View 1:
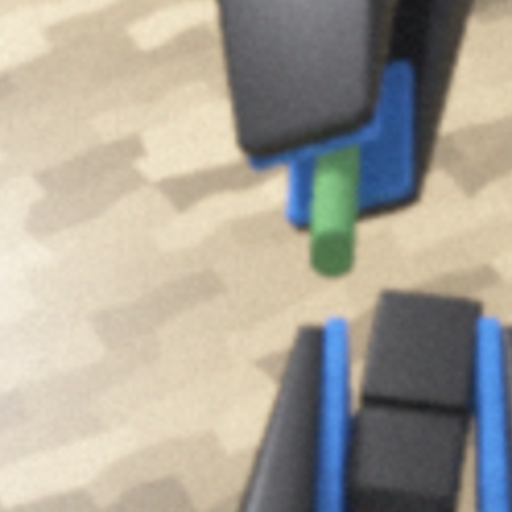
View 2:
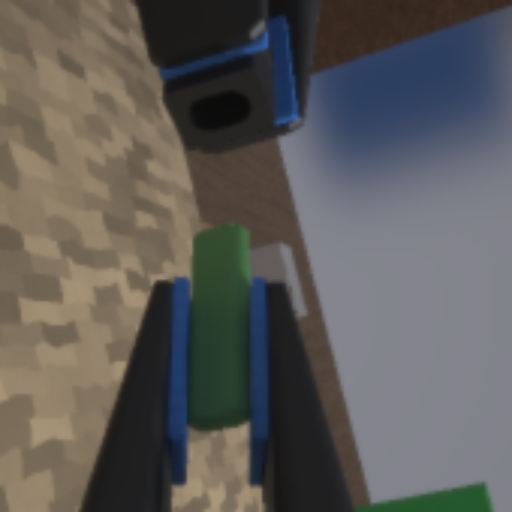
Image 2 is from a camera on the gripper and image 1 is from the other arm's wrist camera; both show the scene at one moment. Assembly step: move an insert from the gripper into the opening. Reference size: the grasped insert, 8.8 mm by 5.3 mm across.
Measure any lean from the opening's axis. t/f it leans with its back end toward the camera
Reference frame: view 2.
false
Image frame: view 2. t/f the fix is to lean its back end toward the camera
true
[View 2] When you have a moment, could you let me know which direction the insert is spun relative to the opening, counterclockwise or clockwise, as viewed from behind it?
Counterclockwise
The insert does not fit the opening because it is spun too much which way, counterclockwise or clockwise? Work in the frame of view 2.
counterclockwise
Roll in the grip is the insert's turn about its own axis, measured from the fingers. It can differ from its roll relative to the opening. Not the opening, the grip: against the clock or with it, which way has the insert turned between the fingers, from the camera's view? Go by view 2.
against
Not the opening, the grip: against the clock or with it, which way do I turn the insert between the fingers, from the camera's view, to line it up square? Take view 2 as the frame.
with
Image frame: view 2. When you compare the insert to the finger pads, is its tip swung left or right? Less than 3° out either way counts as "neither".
neither
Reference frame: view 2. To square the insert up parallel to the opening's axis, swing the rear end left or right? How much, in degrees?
left, 1°
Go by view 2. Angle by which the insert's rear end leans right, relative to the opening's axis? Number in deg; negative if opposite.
1
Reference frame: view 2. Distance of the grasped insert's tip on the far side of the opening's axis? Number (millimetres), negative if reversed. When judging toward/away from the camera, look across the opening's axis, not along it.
13.9
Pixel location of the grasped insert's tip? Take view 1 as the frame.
[332, 257]
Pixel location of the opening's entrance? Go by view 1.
[430, 332]
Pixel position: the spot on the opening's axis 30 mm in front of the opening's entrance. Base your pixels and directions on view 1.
[465, 128]
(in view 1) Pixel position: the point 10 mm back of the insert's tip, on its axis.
[335, 194]
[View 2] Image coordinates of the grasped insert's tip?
[220, 235]
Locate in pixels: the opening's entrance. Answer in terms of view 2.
[219, 111]
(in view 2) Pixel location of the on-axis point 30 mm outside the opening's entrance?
[214, 255]
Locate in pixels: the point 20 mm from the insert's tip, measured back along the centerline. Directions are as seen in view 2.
[219, 351]
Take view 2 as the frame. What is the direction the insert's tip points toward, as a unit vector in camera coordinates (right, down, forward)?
[0.02, -0.84, 0.54]
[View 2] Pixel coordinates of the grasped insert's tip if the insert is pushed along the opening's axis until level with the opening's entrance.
[221, 184]
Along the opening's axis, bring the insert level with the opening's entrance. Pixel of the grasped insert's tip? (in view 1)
[312, 340]
